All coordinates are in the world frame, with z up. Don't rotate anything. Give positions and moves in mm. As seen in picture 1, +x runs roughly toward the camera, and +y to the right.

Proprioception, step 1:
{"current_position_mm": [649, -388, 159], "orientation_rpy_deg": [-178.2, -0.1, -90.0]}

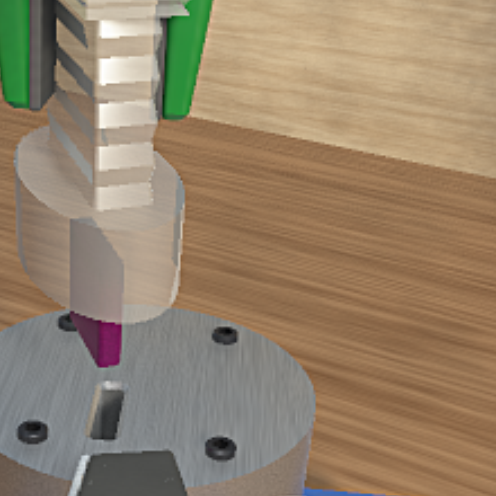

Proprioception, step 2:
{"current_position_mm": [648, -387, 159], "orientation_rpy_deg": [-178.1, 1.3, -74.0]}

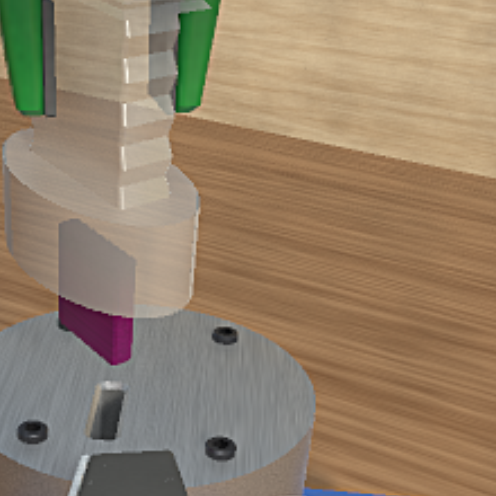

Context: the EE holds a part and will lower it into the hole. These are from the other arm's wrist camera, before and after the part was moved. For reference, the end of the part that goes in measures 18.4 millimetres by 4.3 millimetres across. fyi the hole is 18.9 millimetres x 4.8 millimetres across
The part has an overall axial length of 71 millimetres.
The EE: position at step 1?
[649, -388, 159]
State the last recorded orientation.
[-178.1, 1.3, -74.0]
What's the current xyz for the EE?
[648, -387, 159]
